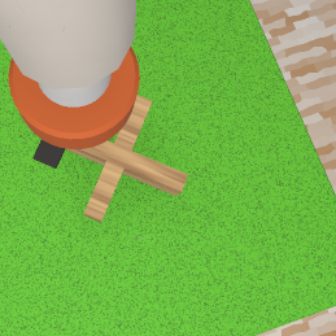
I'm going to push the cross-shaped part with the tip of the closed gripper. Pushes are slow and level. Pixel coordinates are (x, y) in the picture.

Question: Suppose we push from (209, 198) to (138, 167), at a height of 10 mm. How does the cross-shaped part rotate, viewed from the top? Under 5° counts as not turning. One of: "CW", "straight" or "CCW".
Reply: straight
